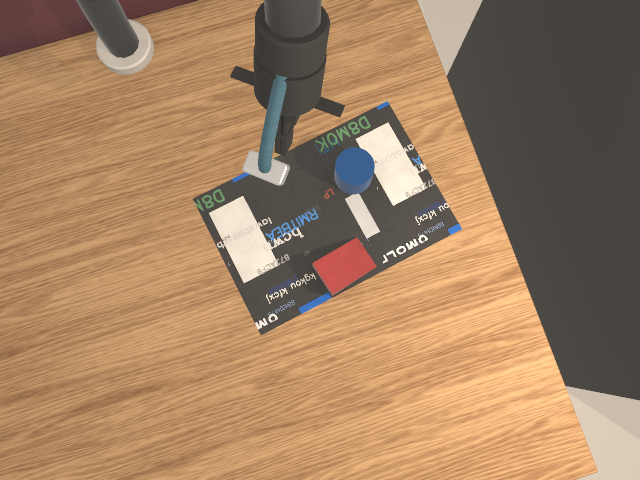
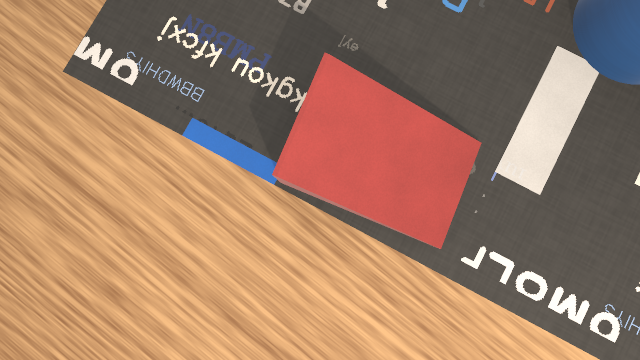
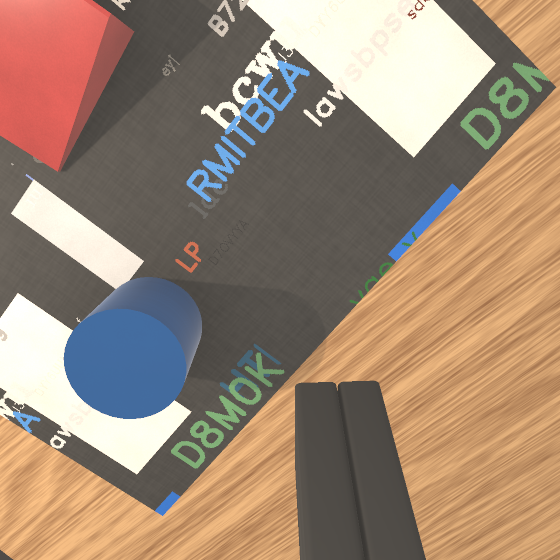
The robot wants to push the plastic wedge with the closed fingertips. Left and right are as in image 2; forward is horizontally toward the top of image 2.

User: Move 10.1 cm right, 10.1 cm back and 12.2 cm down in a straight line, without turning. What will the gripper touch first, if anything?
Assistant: Nothing
